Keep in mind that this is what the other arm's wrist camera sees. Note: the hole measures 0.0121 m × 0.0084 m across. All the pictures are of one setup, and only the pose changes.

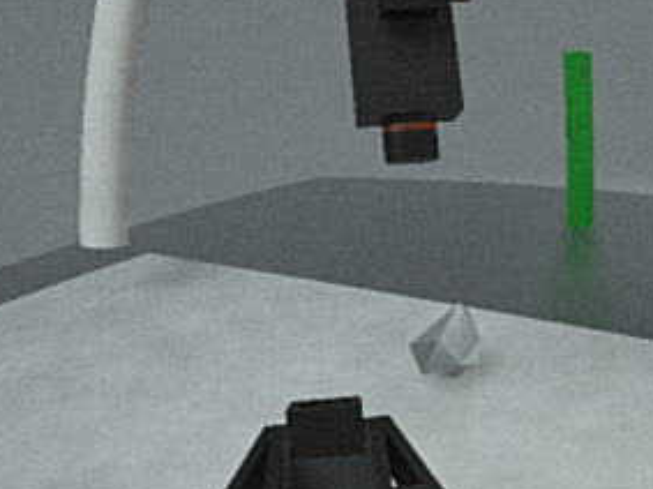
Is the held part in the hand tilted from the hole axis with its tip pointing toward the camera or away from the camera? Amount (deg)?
3.1 degrees away
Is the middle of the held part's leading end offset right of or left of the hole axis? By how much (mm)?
22.7 mm right
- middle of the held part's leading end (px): [412, 161]
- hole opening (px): [324, 403]
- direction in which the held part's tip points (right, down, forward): [0.10, 0.99, 0.11]

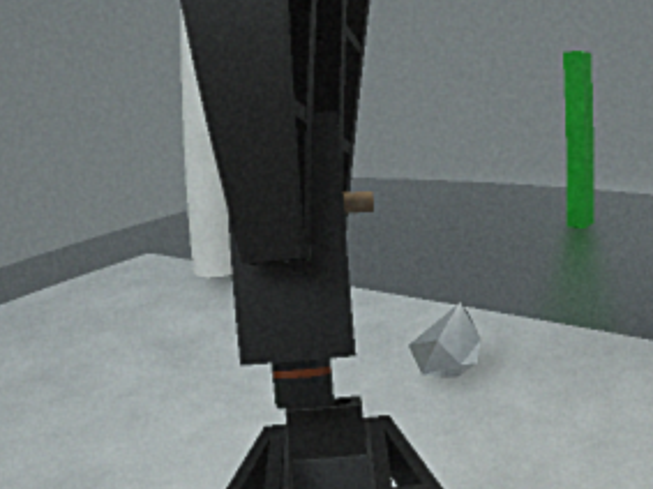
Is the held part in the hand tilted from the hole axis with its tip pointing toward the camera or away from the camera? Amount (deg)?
0.0 degrees
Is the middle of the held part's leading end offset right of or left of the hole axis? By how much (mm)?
4.0 mm left
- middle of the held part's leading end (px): [305, 404]
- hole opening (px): [324, 403]
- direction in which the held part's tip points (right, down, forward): [0.08, 1.00, 0.05]

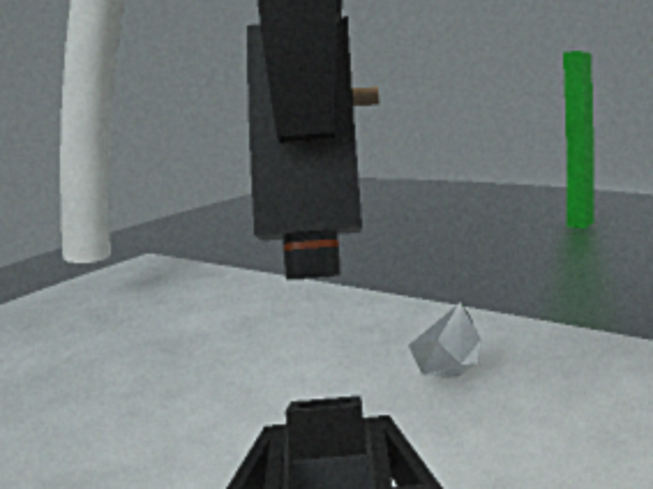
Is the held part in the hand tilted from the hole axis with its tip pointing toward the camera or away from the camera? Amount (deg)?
0.0 degrees
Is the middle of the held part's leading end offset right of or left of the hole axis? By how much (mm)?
0.0 mm
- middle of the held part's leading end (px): [313, 278]
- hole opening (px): [324, 403]
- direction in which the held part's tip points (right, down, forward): [0.08, 1.00, 0.05]

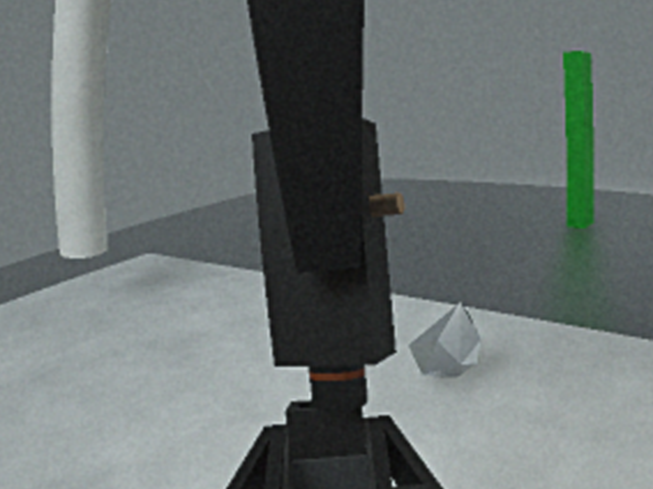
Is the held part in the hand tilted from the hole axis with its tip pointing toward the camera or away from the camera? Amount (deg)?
4.5 degrees away
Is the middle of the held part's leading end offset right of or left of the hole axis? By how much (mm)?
3.3 mm right
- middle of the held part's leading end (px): [340, 404]
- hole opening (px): [324, 403]
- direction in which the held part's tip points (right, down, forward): [0.09, 0.99, 0.13]
